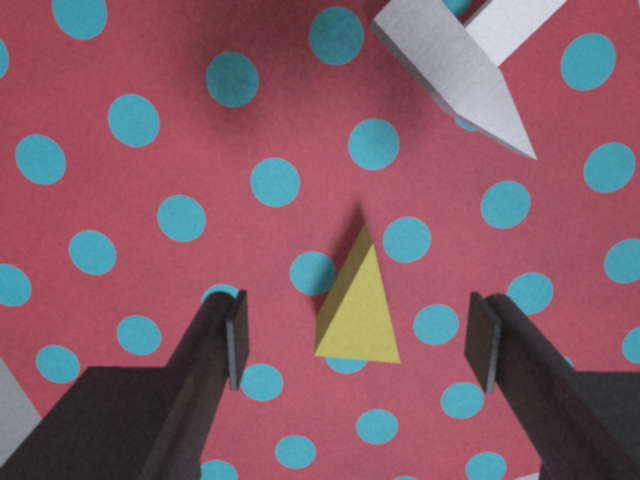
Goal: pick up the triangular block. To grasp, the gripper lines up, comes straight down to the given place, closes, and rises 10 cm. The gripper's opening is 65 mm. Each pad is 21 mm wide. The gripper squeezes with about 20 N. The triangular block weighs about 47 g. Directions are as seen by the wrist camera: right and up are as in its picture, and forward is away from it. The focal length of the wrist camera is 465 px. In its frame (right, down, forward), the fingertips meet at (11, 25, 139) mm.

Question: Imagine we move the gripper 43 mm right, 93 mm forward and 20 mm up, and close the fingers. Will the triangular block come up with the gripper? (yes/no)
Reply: no

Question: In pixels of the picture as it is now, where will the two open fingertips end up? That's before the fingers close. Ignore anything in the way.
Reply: (363, 248) and (493, 249)
